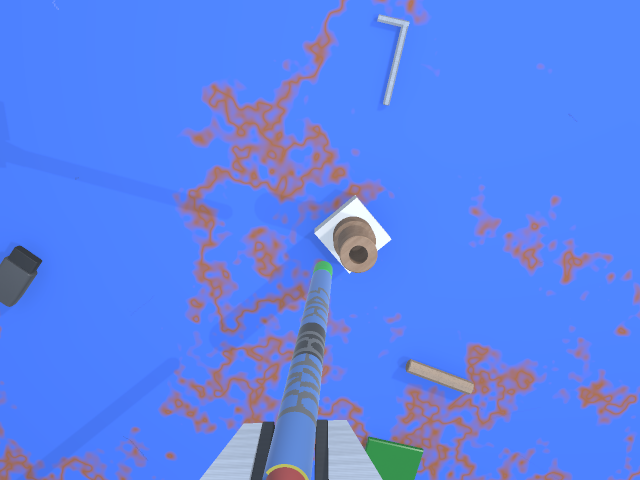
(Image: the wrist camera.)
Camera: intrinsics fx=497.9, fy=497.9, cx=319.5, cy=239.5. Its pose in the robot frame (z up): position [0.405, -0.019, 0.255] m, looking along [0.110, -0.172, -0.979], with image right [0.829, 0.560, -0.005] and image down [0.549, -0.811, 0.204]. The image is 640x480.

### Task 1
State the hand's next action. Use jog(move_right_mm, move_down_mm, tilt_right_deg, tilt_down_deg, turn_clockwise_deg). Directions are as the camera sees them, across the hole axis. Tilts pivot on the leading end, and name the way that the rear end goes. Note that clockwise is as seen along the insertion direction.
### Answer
jog(14.7, -4.1, 3, 0, 0)
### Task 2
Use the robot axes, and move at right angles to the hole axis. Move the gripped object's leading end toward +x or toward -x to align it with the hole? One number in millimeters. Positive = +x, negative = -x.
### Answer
9.8
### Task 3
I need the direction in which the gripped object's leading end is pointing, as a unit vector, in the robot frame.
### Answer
[0.04, 0.02, -1.00]
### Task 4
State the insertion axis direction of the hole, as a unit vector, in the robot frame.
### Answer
[0.00, 0.00, -1.00]
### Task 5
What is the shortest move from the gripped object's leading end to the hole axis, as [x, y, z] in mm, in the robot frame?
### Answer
[9.8, 11.6, 0.0]
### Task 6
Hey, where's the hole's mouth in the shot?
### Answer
[358, 254]
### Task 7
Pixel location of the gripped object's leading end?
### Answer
[323, 269]
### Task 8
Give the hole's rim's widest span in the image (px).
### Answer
19 px
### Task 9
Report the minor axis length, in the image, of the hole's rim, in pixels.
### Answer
18 px
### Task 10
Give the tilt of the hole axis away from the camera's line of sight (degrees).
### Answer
14°
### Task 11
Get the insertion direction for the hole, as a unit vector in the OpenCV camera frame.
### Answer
[0.01, -0.20, 0.98]
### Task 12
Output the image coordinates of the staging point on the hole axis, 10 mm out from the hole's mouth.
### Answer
[360, 260]
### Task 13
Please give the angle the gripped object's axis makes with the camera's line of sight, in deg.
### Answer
15°
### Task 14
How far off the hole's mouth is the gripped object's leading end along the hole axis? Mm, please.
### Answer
Hard to tell from nearly end-on: about 3 to 25 mm. A side view would help.
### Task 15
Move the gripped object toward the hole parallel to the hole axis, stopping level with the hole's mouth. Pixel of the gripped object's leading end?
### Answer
[323, 264]
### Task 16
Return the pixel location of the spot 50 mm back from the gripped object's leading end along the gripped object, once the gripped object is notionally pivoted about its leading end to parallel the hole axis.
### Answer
[323, 312]
